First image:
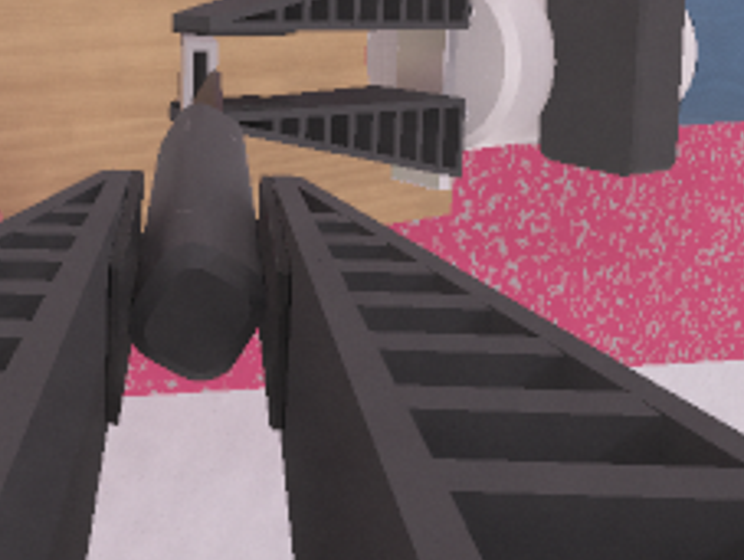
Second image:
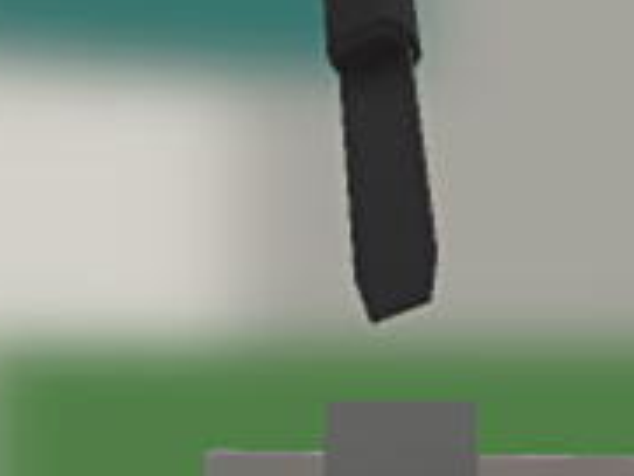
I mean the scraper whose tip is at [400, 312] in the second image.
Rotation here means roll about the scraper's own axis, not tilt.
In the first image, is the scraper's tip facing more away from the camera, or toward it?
away
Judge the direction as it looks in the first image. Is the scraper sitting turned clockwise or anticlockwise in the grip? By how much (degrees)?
28 deg clockwise
